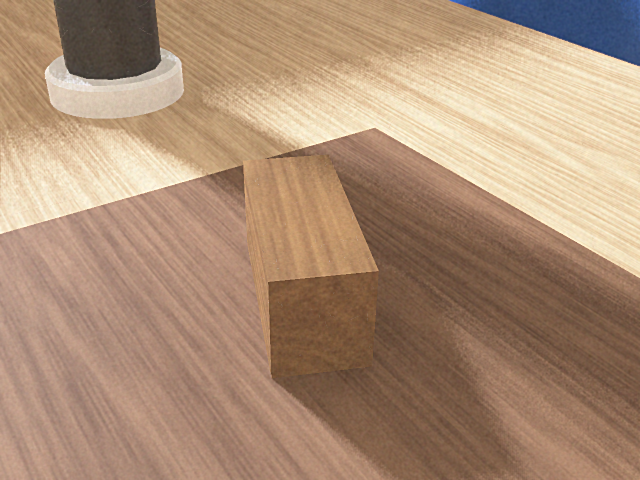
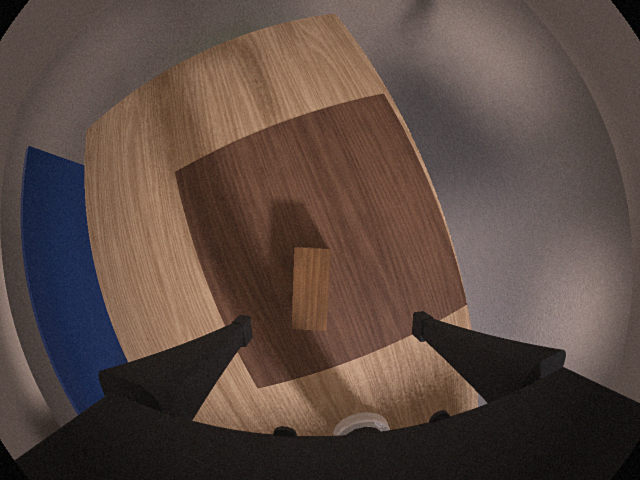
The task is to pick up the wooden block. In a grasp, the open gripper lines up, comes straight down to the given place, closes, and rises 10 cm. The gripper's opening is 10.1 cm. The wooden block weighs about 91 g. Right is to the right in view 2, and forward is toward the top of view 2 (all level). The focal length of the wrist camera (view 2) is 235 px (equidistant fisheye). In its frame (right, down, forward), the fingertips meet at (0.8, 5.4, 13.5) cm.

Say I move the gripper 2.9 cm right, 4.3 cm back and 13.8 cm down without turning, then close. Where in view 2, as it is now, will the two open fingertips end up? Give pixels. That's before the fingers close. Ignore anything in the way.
(307, 322) and (388, 319)

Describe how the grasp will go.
A finger hits the wooden block on the way in.
